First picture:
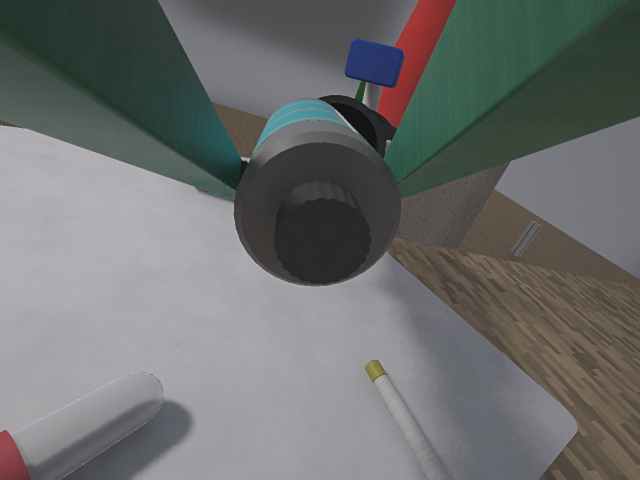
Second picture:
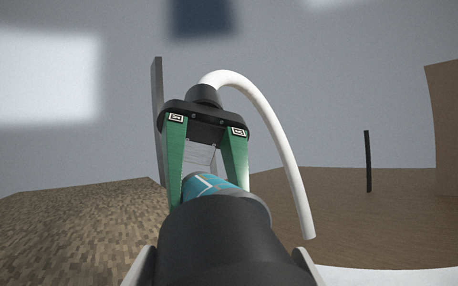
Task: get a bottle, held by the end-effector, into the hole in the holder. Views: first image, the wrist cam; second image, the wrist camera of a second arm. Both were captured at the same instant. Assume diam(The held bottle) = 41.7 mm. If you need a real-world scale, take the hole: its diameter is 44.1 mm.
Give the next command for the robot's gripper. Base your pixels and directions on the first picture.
Tilt the bottle's back end 6° left and 12° toward the top of the picture, pivoting on its leading end. Shift the bottle 13.7 mm right and 2.6 mm toward the bottom of the picture. Then push it straight in.
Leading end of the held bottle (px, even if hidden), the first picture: (306, 143)
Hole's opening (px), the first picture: (334, 149)
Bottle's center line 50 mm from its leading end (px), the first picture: (311, 172)
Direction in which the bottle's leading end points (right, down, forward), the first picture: [-0.07, -0.46, 0.89]
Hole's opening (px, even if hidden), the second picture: (214, 243)
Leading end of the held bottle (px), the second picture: (239, 231)
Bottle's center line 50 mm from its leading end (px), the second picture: (212, 205)
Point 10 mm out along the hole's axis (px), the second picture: (211, 231)
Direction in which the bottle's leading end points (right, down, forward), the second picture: [0.35, 0.00, -0.94]
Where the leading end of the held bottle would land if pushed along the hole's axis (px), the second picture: (243, 242)
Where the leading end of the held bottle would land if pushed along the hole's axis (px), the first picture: (308, 143)
